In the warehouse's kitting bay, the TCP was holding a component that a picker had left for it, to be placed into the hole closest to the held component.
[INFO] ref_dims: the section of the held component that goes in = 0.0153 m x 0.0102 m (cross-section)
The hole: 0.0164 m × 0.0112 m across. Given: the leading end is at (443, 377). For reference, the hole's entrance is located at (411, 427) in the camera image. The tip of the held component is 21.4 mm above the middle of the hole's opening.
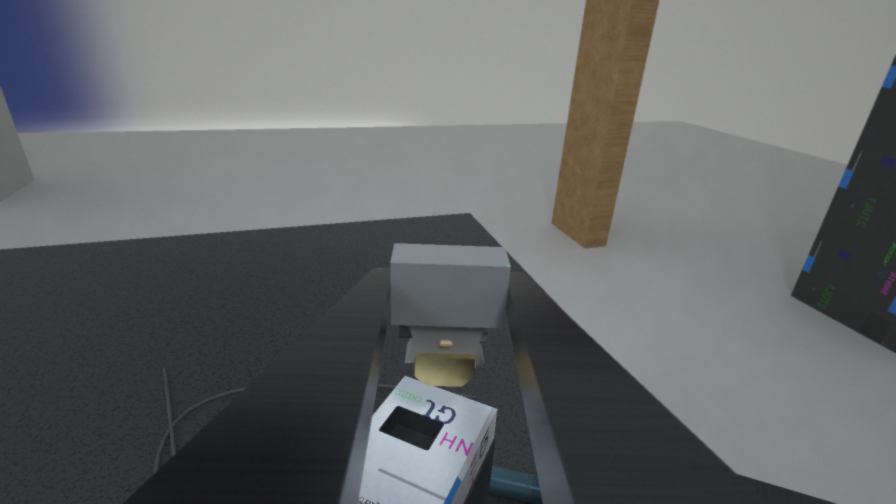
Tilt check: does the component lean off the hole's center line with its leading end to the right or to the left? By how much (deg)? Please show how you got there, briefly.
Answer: Leading end at (443, 377)
30 mm back along its center line: (448, 281)
If it were straight, that would be at (448, 281)
The difference has a component of 0.3 px to the right
At about 4.16 px/mm, that's 0.3 / 4.16 = 0.1 mm
Its rear end leans asin(0.1 / 30) = 0° that way
Answer: 0°

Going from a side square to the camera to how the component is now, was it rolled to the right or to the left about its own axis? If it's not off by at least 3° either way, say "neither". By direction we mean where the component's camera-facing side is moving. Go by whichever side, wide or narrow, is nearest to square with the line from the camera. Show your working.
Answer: Across its leading end, its midline runs from (425, 377) to (461, 378)
Square to the camera, that would run from (425, 376) to (461, 378)
So it's rolled about 2° to the right
Answer: neither

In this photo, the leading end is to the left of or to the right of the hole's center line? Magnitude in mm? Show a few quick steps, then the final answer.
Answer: Leading end at (443, 377), hole at (411, 427)
Gap along the axis ≈ 21.4 mm
Pushed straight in, it lands at (440, 434)
Its miss has a component of 29.1 px to the right
Scale that way ≈ 3.43 px/mm
Offset = 29.1 / 3.43 = 8.5 mm
Answer: Right, 8.5 mm

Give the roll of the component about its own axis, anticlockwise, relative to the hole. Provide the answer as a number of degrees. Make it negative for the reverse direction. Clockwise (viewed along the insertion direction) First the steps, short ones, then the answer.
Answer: Across its leading end, its midline runs from (425, 377) to (461, 378)
Matched to the hole, that would run from (427, 372) to (460, 383)
So it's rolled about 25° anticlockwise
Answer: 25

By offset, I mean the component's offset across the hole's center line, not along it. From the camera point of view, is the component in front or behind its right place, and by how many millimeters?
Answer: In front, 2.7 mm

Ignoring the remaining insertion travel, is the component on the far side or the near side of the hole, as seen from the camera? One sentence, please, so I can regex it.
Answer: It is on the near side.
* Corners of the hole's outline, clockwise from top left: (397, 405), (445, 423), (428, 451), (377, 430)
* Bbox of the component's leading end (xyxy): [425, 369, 462, 386]
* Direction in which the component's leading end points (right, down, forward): [-0.05, 0.89, 0.45]
